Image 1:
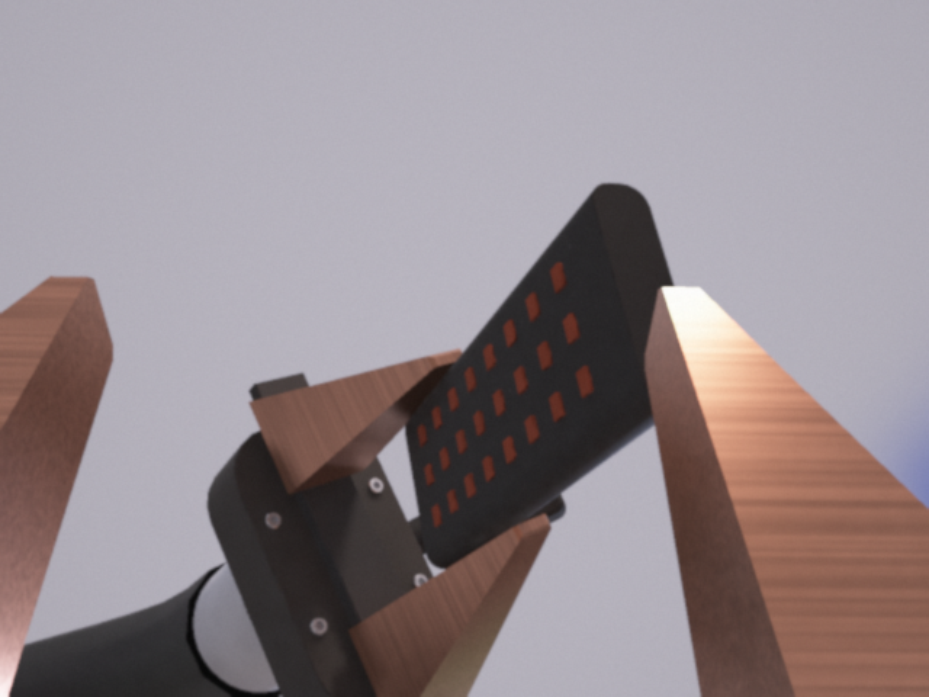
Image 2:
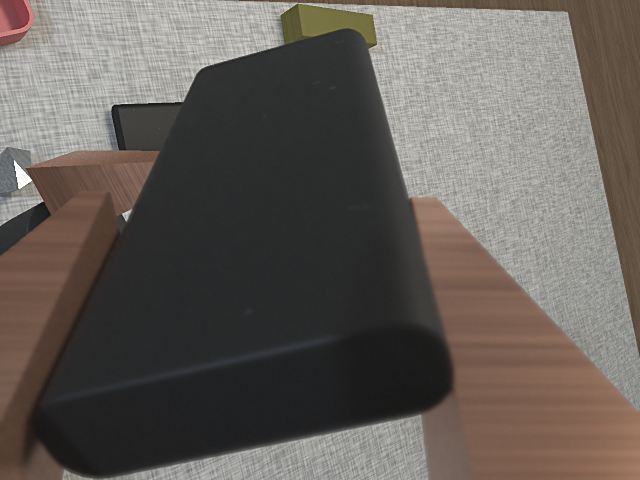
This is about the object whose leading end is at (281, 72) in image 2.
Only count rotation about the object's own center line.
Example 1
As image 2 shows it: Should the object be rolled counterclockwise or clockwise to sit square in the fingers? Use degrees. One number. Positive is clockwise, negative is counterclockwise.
17
